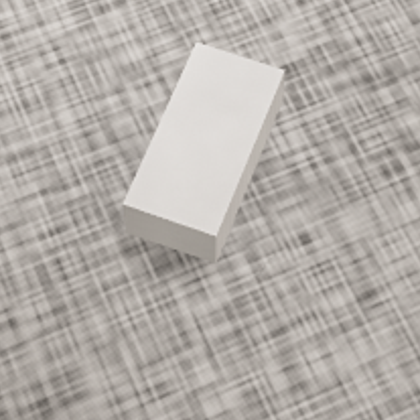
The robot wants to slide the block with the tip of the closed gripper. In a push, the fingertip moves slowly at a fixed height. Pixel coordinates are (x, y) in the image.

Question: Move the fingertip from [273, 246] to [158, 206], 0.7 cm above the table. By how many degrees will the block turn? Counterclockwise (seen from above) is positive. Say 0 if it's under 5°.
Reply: -45
